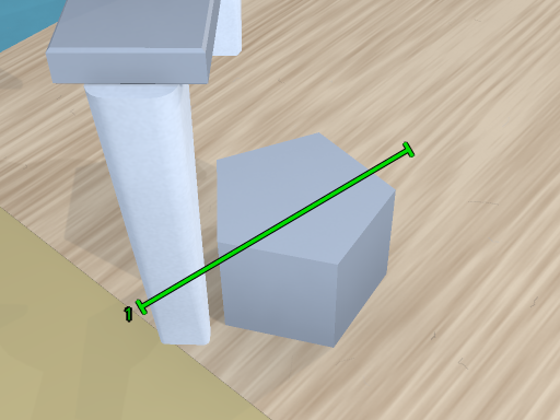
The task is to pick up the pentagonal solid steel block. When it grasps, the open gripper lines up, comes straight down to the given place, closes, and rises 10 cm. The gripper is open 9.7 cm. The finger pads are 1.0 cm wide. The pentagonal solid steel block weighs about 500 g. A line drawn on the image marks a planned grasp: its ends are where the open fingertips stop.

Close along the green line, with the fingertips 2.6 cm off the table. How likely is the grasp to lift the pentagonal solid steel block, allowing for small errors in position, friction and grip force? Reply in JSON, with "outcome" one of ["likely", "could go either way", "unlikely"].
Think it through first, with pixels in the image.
Open fingertips: (141, 307) and (408, 149)
Way in: clear.
The fingers overlap it by 1.0 cm from their tips.
Width at the pads: 4.9 cm
Once gripped, the pads press on it head-on.
Weight: about 500 g
Center of mass: (297, 238), 0.3 cm horizontally from the middle of where it's gripped
The pads can hold that.
Answer: {"outcome": "likely"}
